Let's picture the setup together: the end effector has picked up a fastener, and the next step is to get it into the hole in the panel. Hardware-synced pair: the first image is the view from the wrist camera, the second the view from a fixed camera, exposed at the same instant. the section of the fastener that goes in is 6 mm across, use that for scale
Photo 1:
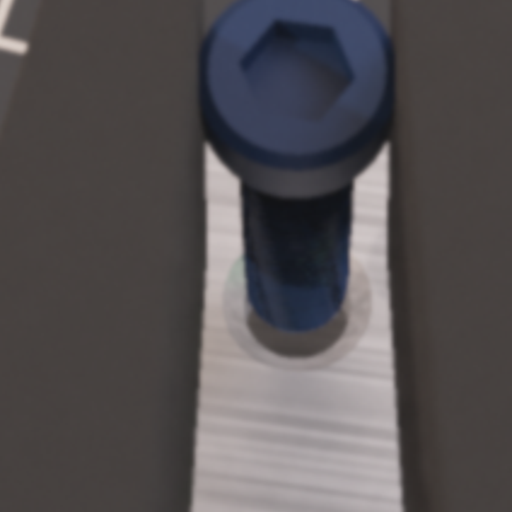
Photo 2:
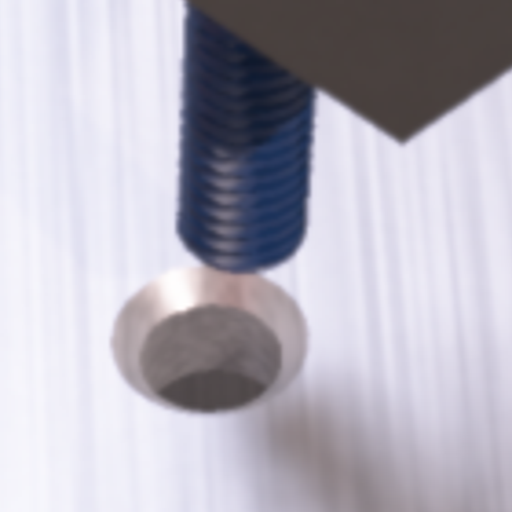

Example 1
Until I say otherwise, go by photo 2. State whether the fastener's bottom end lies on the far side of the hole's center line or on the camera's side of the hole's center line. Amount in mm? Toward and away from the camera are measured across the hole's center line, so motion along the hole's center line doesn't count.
Far side, 0.2 mm
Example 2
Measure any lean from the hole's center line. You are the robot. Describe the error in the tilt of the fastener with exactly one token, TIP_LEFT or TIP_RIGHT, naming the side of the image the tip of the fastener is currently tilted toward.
TIP_LEFT
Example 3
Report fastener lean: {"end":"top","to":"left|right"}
{"end":"top","to":"right"}
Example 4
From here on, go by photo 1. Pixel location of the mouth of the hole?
[297, 300]
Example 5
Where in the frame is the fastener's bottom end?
[296, 285]
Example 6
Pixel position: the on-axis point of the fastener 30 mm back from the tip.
[297, 102]
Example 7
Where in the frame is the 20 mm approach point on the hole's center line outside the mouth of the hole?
[297, 173]
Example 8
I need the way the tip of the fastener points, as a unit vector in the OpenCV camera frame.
[0.00, 0.40, 0.92]
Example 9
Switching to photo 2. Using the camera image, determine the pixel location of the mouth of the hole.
[210, 339]
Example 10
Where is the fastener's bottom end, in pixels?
[241, 228]
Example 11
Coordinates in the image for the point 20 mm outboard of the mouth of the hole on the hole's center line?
[197, 33]
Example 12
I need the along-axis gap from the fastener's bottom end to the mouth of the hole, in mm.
7.1 mm
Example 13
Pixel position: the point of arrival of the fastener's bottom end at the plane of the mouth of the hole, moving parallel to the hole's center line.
[245, 334]
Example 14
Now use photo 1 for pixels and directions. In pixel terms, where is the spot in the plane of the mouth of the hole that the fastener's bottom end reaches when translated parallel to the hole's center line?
[296, 326]
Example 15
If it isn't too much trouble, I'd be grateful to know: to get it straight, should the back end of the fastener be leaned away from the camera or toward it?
Away
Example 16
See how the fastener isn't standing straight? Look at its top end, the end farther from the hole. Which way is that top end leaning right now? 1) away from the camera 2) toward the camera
2
